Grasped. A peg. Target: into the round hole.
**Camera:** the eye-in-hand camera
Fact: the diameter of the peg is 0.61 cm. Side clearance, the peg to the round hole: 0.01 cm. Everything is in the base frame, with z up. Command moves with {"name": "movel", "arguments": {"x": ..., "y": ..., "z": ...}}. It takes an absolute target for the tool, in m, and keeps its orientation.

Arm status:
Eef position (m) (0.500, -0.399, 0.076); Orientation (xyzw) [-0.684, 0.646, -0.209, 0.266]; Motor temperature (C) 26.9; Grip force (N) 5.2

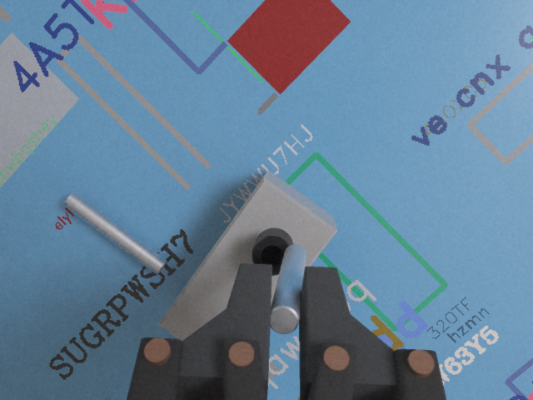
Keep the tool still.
{"name": "movel", "arguments": {"x": 0.500, "y": -0.399, "z": 0.076}}
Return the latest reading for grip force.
5.2 N
